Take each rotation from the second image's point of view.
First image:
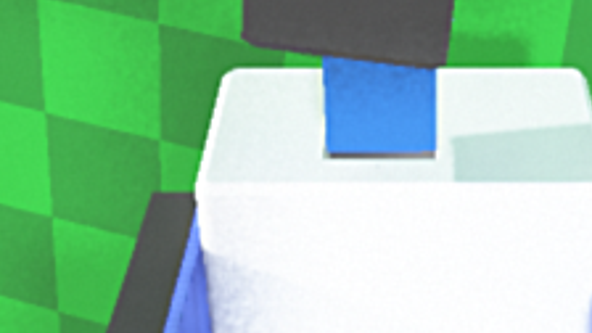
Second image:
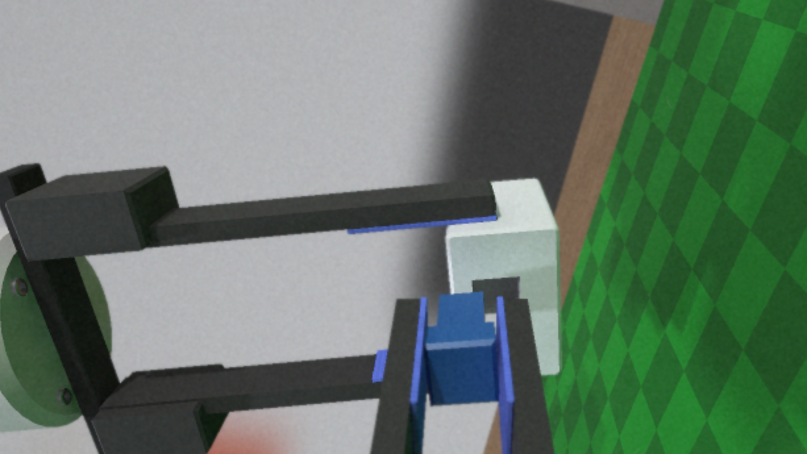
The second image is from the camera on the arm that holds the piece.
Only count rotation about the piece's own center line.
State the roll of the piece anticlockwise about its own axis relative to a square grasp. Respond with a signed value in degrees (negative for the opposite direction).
+5
